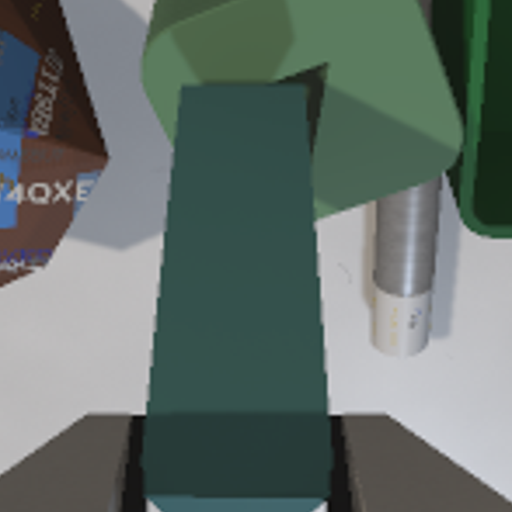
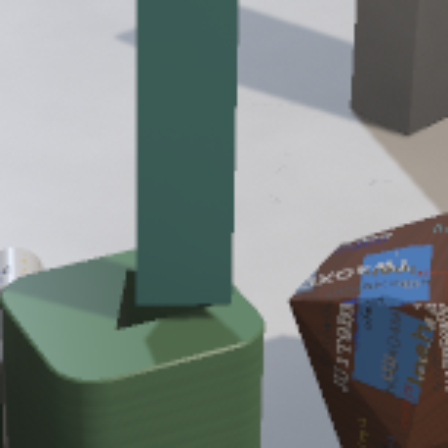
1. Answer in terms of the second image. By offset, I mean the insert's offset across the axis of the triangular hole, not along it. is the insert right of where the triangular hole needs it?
yes

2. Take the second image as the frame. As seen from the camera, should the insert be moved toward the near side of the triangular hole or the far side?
far

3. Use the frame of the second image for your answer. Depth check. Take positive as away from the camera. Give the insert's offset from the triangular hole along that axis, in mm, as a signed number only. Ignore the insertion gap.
-3

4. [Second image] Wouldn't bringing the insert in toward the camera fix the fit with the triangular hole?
No

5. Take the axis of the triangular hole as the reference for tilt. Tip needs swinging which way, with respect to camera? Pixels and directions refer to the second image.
Away from the camera.

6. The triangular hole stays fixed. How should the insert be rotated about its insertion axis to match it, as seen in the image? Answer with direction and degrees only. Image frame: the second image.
counterclockwise 22.7 degrees
